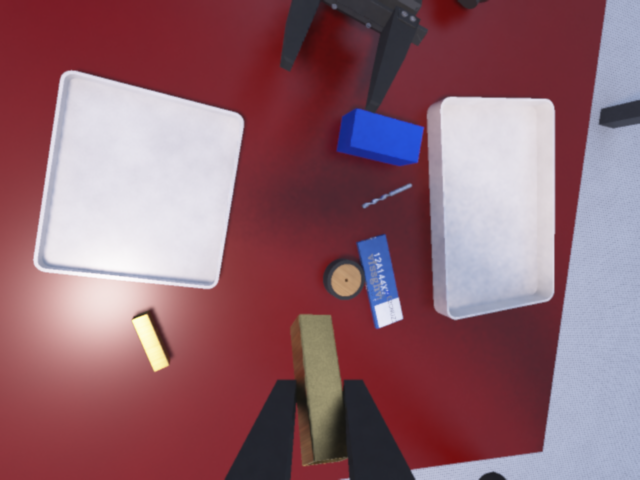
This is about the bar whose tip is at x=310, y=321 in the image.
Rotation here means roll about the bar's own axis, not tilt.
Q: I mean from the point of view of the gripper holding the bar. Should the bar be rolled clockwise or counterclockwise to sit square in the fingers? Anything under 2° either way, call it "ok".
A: counterclockwise
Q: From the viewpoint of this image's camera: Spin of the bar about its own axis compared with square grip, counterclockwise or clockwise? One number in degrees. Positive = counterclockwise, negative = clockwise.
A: -18.3
